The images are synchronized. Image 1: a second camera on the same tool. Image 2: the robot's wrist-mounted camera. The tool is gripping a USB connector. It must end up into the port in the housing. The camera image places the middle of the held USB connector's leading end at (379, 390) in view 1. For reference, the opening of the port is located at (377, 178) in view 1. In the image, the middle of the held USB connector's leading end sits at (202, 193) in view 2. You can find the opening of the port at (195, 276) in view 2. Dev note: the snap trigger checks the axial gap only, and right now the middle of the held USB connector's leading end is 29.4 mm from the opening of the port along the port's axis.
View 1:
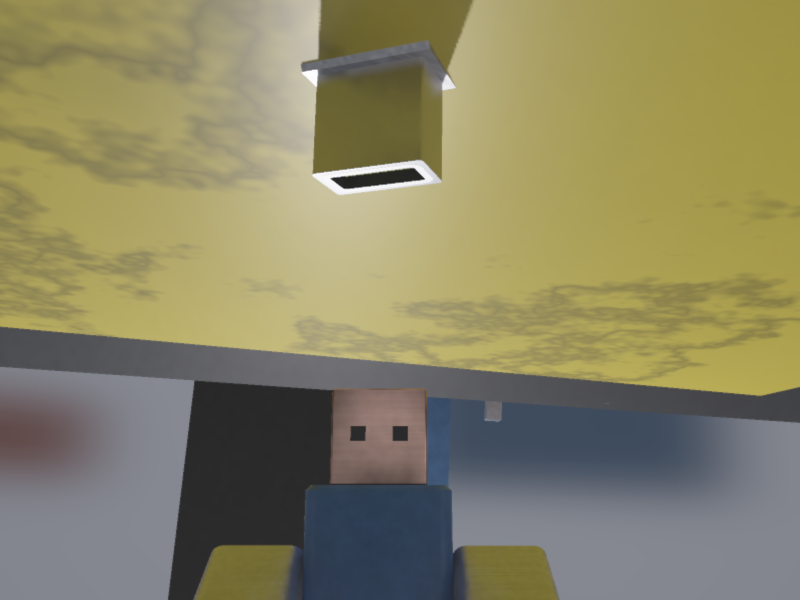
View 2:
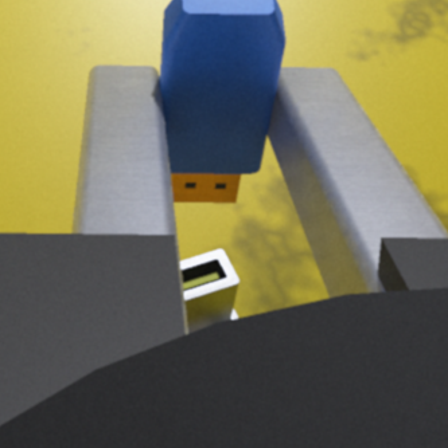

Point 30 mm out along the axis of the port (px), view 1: (371, 396)
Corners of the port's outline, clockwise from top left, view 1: (328, 177), (413, 166), (426, 179), (344, 189)
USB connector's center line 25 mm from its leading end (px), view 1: (378, 596)
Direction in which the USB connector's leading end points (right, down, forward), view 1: [0.00, -0.96, 0.27]
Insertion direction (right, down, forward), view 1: [0.02, -0.98, 0.21]
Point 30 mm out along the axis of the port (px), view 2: (208, 187)
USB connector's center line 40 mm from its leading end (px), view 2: (221, 45)
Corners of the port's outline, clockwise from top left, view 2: (161, 275), (218, 257), (228, 277), (171, 296)
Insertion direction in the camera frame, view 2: [-0.02, 0.67, 0.74]
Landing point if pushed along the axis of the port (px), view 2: (190, 280)
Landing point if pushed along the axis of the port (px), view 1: (385, 176)
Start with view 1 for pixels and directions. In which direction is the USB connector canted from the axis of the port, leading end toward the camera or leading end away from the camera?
Away
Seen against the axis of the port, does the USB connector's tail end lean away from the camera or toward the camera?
Toward
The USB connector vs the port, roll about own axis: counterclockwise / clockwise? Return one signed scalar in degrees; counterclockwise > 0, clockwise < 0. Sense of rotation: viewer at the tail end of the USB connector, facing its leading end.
-21
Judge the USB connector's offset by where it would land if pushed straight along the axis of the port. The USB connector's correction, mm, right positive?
-1.0 mm
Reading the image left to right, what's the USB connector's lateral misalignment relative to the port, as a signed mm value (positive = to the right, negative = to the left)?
+1.0 mm
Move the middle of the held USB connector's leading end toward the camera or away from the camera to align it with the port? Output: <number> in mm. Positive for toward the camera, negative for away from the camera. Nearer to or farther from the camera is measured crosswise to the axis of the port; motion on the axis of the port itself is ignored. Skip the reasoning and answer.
-1.0
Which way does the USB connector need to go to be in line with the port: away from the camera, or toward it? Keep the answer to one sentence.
It needs to go away from the camera.
